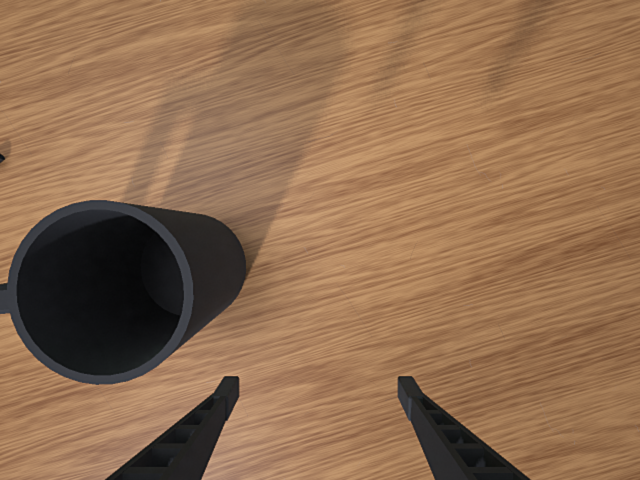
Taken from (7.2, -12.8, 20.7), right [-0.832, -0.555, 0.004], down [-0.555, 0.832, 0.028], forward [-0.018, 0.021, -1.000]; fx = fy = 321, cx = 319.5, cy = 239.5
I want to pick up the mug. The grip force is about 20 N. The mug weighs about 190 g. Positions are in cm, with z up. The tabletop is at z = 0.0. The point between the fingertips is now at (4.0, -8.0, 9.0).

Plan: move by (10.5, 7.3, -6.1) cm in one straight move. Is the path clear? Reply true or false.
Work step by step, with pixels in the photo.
Path of the gripper's tip: (318, 386) to (89, 337)
Height above the table: 9.0 cm to 2.9 cm
After 3.4 cm, a finger hits the mug at (142, 373).
Answer: false
